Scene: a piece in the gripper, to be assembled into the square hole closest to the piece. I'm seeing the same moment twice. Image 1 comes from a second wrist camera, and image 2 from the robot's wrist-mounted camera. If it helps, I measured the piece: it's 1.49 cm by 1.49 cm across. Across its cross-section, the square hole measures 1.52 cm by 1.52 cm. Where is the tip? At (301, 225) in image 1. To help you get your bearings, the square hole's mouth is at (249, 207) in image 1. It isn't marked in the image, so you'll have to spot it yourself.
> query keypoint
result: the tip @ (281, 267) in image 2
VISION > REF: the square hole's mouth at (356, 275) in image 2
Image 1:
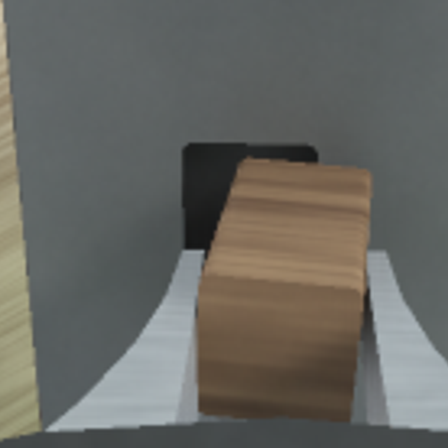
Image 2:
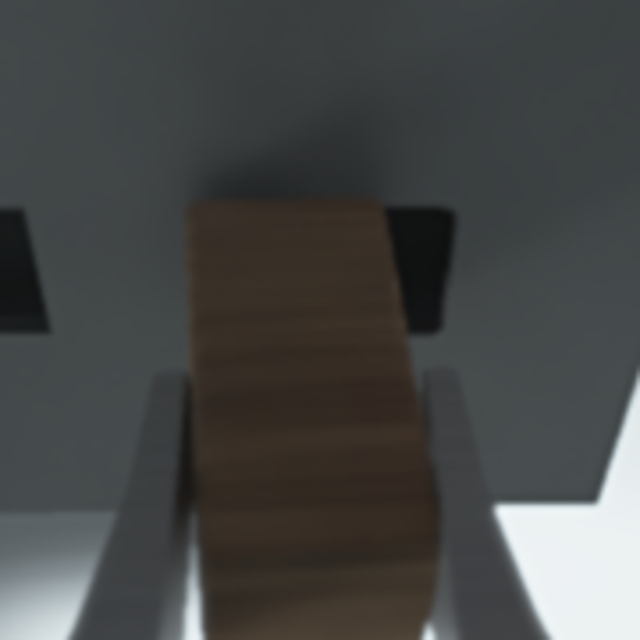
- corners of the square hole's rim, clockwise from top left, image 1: (181, 142), (318, 145), (314, 269), (183, 266)
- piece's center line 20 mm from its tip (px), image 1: (285, 304)
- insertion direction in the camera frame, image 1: [0.01, -0.48, 0.88]
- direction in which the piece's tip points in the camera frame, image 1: [0.09, -0.47, 0.88]
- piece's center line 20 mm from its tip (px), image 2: (304, 480)
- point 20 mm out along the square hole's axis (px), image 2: (365, 484)
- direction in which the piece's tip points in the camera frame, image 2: [-0.13, -0.75, 0.64]
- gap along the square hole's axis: 0.0008 m
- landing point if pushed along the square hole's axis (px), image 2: (281, 260)
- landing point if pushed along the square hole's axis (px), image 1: (301, 222)
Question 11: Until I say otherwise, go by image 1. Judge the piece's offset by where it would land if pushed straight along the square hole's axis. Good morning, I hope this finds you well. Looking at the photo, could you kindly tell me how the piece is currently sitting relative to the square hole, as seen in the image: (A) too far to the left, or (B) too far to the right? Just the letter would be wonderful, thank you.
B
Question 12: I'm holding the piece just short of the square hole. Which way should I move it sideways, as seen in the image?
Left.
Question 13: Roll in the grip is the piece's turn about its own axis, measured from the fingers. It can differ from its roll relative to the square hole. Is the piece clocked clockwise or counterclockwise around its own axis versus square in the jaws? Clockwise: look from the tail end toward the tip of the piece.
clockwise
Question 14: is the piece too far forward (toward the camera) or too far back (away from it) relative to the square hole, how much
too far back, 1.6 mm
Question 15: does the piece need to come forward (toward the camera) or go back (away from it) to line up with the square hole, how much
forward, 1.6 mm
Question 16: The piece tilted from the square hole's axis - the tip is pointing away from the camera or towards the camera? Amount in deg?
0°
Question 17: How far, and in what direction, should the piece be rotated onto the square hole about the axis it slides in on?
3 degrees counterclockwise
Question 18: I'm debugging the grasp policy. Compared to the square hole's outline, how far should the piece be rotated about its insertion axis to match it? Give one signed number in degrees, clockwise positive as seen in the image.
-3°
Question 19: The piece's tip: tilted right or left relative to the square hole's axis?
right
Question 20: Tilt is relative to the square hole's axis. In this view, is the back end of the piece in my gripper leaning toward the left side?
Yes
